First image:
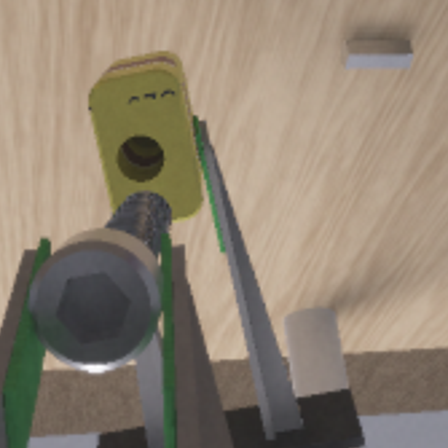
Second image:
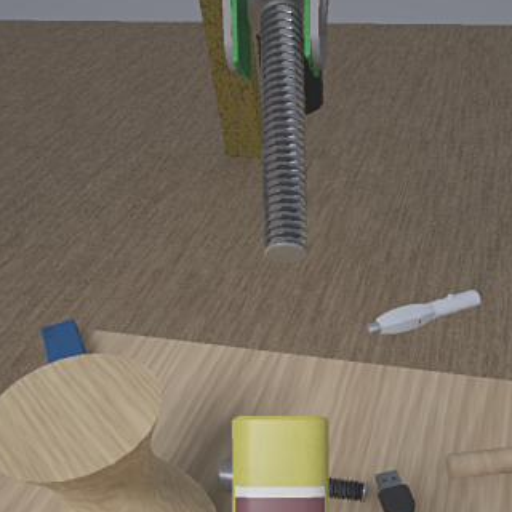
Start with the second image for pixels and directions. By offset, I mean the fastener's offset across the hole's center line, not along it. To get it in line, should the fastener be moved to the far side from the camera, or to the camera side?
To the far side from the camera, 4.9 mm.

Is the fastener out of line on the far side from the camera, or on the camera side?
On the camera side, 4.9 mm.

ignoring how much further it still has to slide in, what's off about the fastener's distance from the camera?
it's too close

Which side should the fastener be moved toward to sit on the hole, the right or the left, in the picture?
left

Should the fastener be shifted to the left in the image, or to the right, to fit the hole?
It should be shifted to the left.

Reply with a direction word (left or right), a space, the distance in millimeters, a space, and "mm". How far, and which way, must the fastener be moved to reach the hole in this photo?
left 2.3 mm

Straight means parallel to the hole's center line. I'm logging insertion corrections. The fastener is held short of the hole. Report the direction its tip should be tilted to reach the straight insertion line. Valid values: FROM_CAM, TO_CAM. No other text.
FROM_CAM

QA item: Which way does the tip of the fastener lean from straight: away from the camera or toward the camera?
The tip leans 6° toward the camera.
